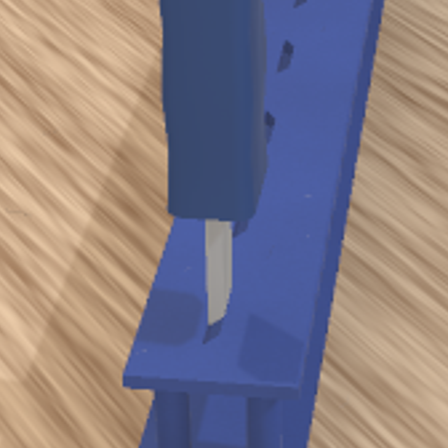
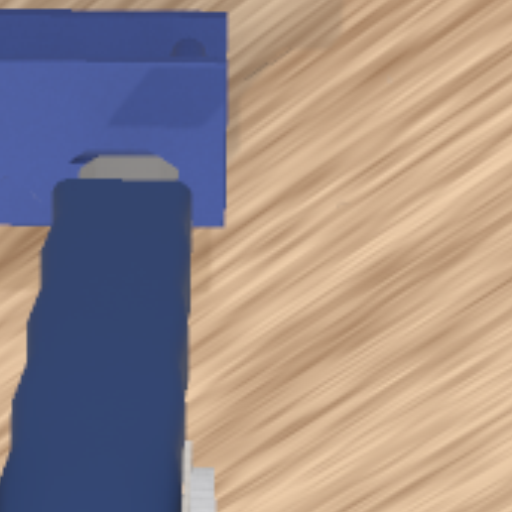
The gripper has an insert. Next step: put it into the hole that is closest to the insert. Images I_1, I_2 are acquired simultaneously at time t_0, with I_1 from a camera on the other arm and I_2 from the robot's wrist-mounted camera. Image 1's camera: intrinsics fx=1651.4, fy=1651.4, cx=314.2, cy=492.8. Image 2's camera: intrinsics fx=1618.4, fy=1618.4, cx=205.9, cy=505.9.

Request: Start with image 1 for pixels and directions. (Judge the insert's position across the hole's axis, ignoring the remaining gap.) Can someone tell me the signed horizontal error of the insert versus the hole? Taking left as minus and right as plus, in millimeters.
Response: +1 mm
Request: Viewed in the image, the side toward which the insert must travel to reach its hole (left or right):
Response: Left
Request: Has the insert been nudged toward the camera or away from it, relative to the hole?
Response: Toward it
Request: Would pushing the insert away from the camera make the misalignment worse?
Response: No
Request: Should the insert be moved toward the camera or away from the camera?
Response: away from the camera
